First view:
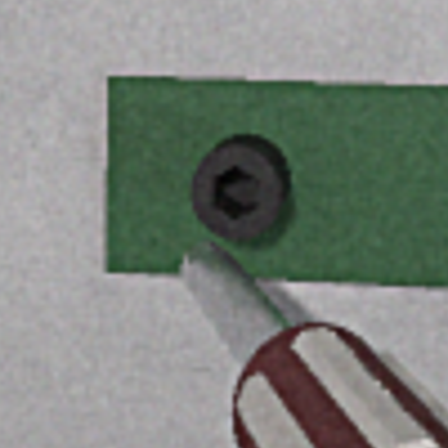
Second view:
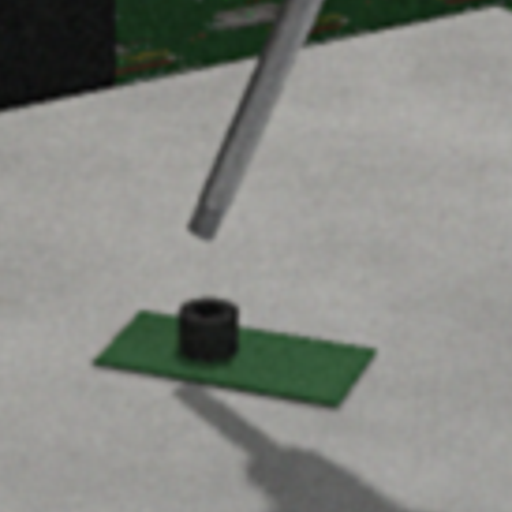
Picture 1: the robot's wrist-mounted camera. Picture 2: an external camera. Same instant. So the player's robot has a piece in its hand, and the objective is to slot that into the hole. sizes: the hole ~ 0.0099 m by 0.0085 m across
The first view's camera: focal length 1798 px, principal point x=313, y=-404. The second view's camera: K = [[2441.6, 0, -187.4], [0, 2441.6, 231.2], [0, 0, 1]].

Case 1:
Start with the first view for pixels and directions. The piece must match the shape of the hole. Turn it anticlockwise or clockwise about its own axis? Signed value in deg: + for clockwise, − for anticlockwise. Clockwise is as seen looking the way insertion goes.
0

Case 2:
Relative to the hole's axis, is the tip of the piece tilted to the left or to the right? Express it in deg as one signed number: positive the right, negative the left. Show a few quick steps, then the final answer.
Tip at x=205, y=265
50 mm back along its center line: x=261, y=340
If it were straight, that would be at x=133, y=362
The difference has a component of 123.1 px to the right
At about 7.0 px/mm, that's 123.1 / 7.0 = 17.6 mm
Its rear end leans asin(17.6 / 50) = 21° that way, so its tip points to the left
So: -21

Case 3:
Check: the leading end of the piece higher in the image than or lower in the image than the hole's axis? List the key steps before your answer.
Tip at x=205, y=265, hole at x=235, y=193
Gap along the axis ≈ 25.6 mm
Pushed straight in, it lands at x=233, y=227
Its miss has a component of 34.9 px toward the bottom of the picture
Scale that way ≈ 5.67 px/mm
Offset = 34.9 / 5.67 = 6.2 mm
So: lower

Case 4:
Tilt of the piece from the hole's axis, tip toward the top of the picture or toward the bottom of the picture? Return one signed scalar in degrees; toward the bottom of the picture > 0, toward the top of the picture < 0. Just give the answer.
+3
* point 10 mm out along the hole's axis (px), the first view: x=225, y=206
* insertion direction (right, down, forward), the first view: [0.14, 0.10, 0.99]
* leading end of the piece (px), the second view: x=201, y=233
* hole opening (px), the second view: x=208, y=310
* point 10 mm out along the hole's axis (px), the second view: x=209, y=277
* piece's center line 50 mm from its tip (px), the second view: x=270, y=75
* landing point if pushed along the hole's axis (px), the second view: x=200, y=318
